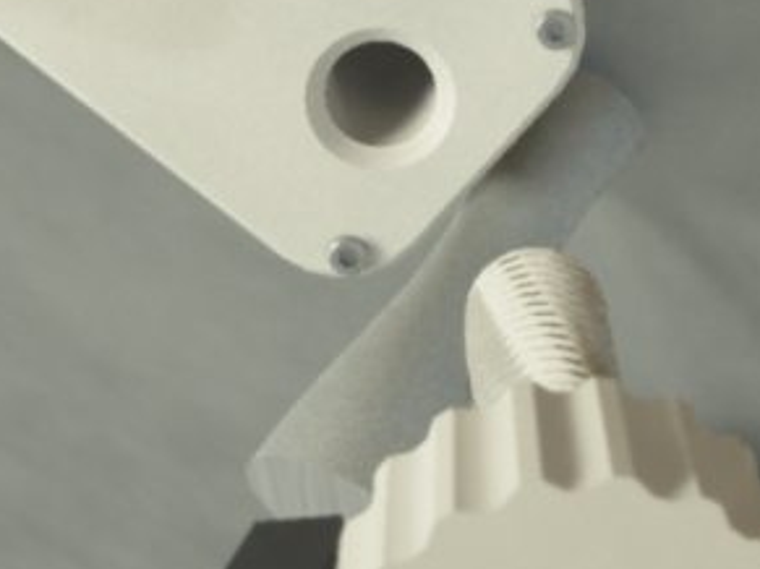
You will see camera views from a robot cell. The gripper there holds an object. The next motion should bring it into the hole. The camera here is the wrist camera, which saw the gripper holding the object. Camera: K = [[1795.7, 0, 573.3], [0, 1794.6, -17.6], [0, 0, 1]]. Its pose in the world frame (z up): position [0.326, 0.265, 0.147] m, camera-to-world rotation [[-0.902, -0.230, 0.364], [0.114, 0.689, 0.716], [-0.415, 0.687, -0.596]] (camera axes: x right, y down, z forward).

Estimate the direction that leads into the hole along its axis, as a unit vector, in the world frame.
[0.47, 0.51, -0.72]
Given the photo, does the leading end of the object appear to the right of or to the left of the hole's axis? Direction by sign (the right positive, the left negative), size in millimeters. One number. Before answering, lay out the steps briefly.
Tip at (535, 310), hole at (380, 99)
Gap along the axis ≈ 49.6 mm
Pushed straight in, it lands at (512, 119)
Its miss has a component of 132.2 px to the right
Scale that way ≈ 9.13 px/mm
Offset = 132.2 / 9.13 = 14.5 mm
Answer: 14.5
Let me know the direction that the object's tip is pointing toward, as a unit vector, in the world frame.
[0.47, 0.51, -0.72]
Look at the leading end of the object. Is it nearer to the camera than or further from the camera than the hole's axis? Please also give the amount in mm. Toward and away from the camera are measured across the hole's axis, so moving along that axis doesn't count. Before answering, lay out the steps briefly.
Tip at (535, 310), hole at (380, 99)
Gap along the axis ≈ 49.6 mm
Pushed straight in, it lands at (512, 119)
Its miss has a component of 21.9 px further from the camera
Scale that way ≈ 8.66 px/mm
Offset = 21.9 / 8.66 = 2.5 mm
Answer: 2.5 mm further
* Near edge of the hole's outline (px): (379, 45)
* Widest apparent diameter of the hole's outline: 114 px
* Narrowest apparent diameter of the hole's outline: 107 px
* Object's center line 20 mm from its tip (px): (549, 426)
